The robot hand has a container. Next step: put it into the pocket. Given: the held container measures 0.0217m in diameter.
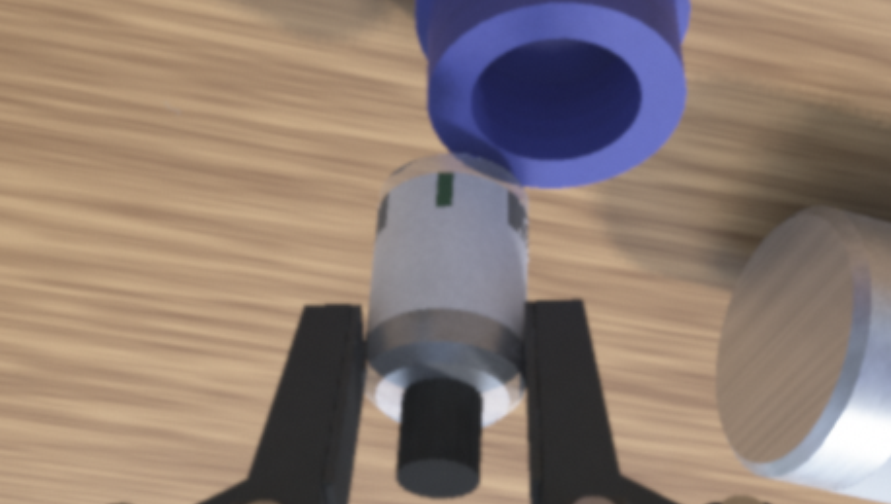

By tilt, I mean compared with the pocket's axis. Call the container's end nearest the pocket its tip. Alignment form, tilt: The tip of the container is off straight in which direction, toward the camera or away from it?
The tip is off straight by 2° toward the camera.
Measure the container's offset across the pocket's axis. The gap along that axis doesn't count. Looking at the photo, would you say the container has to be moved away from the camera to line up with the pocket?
No
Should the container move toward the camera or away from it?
toward
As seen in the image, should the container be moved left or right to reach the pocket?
Right
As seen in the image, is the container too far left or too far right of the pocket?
Too far left
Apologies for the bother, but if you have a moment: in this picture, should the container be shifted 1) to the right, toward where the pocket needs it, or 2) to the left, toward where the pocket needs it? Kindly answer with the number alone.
1
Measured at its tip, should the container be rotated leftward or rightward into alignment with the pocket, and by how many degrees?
Leftward, 2°
